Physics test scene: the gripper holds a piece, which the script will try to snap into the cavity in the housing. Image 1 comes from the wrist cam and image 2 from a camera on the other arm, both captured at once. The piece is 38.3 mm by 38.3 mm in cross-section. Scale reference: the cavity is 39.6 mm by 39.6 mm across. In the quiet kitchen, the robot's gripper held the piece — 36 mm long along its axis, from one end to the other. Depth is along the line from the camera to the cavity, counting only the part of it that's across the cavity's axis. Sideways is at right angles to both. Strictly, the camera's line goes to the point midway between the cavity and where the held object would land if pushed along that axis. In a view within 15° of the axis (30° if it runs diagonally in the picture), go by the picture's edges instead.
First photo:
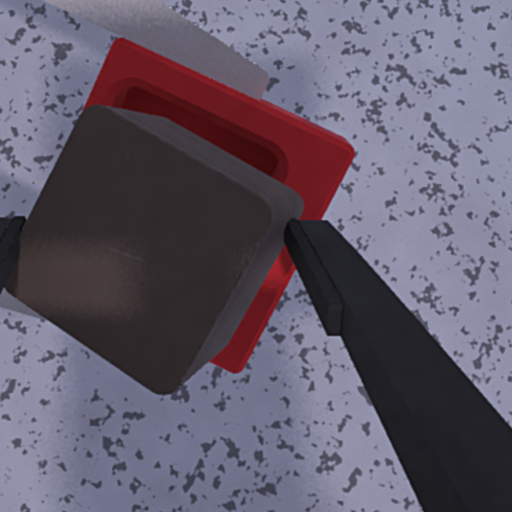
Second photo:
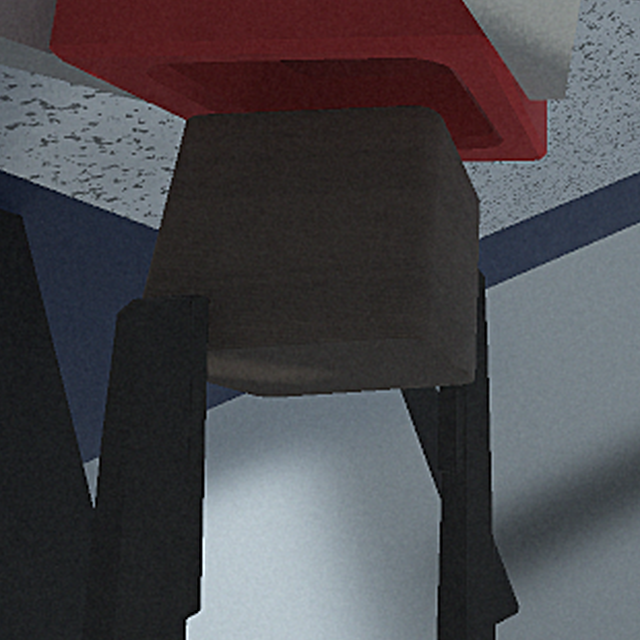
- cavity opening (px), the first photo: (165, 199)
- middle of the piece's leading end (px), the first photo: (187, 232)
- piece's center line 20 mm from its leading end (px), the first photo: (157, 240)
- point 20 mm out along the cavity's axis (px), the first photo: (151, 217)
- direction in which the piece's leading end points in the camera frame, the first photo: [0.33, 0.00, 0.94]
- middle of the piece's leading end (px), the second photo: (354, 167)
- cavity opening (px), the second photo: (354, 114)
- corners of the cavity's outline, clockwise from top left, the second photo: (149, 69), (436, 62), (497, 145), (296, 150)
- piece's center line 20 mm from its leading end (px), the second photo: (341, 274)
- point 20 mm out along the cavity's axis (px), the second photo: (347, 231)
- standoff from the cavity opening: 7.2 mm
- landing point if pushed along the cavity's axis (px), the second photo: (356, 129)
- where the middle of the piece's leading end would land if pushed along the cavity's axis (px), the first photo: (190, 225)
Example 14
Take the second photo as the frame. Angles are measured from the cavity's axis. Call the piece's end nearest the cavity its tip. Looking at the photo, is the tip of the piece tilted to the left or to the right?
To the right.
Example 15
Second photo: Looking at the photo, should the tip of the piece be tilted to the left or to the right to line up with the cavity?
To the left.
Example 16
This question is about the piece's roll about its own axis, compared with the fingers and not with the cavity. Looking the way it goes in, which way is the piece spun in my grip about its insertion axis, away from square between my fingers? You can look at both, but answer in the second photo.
Clockwise
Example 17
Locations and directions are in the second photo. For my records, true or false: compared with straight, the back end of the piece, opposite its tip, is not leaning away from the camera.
True
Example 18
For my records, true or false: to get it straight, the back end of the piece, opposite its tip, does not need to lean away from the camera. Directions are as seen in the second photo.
False
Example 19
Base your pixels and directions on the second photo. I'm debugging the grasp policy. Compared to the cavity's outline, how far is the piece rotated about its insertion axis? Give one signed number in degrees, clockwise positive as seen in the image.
2°
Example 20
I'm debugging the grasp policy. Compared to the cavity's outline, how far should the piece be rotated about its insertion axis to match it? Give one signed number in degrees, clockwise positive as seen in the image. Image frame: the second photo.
-2°
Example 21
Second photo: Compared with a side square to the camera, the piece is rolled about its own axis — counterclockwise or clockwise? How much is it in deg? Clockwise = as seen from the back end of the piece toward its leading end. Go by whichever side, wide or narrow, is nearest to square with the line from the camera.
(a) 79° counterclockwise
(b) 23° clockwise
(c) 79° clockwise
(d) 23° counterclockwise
d
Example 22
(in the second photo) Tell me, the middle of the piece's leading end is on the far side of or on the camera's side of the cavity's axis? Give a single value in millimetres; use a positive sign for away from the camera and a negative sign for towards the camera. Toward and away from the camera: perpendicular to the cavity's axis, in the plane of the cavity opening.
8.1
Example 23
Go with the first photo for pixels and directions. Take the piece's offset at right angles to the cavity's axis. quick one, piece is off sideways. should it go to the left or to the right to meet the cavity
to the left
